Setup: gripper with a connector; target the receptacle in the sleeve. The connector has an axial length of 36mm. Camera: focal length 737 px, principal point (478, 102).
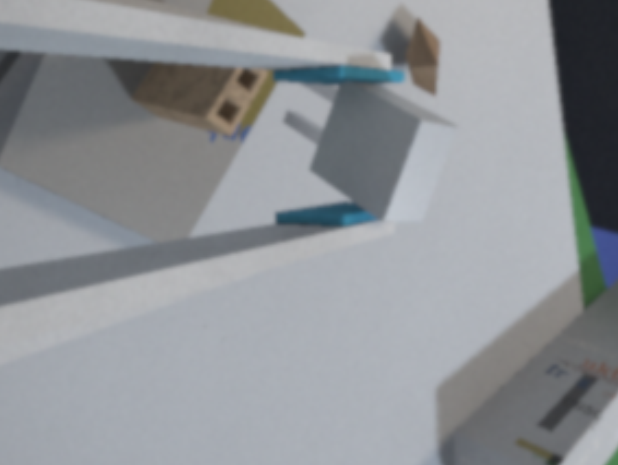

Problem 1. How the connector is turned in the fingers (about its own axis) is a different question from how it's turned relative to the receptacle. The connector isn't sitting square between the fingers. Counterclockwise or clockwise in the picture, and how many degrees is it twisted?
Clockwise, 9°

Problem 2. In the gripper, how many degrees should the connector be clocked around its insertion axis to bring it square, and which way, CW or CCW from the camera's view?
9° CCW

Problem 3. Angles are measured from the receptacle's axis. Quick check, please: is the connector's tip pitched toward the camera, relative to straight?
No

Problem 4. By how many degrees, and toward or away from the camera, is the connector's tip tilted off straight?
6 degrees, away from the camera.

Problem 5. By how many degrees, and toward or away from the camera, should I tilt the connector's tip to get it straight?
6 degrees, toward the camera.

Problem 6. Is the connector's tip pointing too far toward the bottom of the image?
No

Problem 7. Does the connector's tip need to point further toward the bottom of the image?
Yes

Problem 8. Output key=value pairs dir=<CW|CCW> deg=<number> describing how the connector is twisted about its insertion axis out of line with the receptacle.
dir=CCW deg=23

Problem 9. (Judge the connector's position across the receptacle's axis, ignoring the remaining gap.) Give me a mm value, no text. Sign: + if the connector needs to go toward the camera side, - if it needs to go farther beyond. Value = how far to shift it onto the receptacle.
-5.0

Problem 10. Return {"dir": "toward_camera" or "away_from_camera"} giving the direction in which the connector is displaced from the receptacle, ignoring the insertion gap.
{"dir": "toward_camera"}

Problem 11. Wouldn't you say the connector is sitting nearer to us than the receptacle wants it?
Yes

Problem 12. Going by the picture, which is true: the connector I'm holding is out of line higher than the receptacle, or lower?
higher

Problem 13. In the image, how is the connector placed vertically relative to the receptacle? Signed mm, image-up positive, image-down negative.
+1.9 mm

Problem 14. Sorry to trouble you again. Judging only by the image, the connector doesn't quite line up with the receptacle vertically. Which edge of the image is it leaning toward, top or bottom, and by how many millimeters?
Top, 1.9 mm
